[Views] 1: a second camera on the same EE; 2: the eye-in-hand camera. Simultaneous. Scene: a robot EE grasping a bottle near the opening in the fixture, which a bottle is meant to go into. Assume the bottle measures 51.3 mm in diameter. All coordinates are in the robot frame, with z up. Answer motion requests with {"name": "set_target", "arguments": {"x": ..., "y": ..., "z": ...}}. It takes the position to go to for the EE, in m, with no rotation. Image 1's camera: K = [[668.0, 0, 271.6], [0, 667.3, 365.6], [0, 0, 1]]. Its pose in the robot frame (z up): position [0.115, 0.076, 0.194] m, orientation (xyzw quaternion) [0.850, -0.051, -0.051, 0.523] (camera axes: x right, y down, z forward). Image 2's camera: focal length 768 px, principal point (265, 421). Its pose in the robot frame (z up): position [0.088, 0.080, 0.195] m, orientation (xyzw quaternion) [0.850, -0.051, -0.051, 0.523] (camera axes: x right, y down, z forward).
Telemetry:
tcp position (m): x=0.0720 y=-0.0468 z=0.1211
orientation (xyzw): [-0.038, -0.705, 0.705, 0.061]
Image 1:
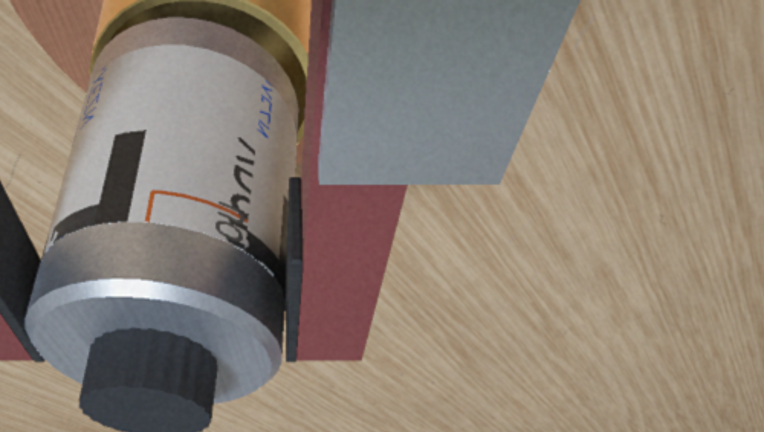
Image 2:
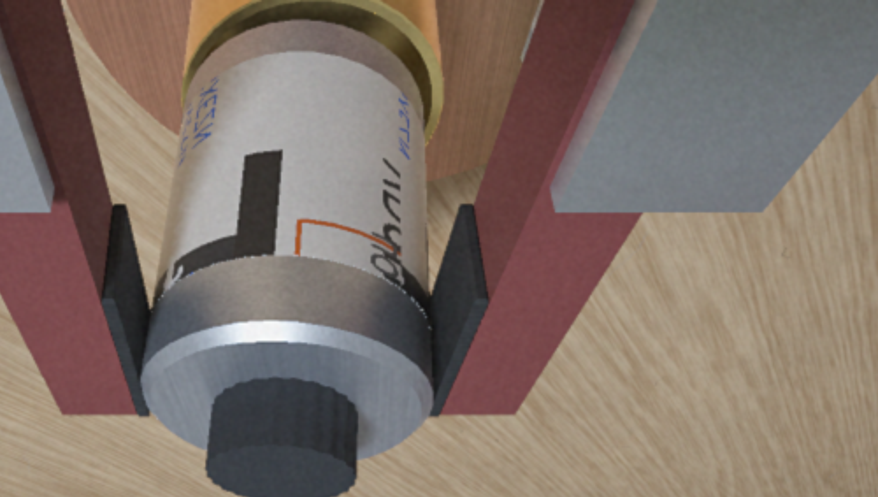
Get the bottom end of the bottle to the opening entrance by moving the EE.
{"name": "set_target", "arguments": {"x": 0.0736, "y": -0.0479, "z": 0.1170}}
